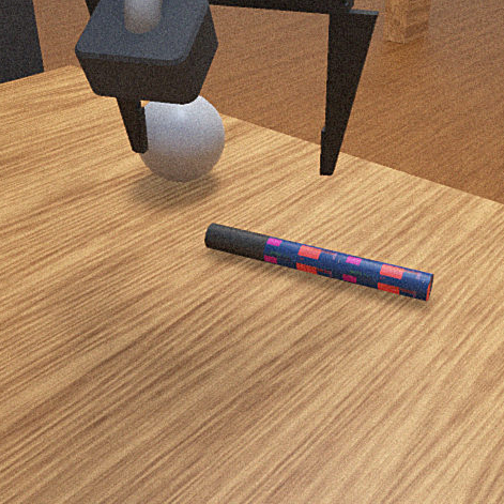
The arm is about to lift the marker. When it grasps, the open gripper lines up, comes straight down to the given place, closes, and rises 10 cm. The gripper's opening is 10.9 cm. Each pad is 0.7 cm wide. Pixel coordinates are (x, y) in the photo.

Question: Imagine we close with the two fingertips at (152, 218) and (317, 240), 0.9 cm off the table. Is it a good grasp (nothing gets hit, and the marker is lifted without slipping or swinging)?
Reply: No
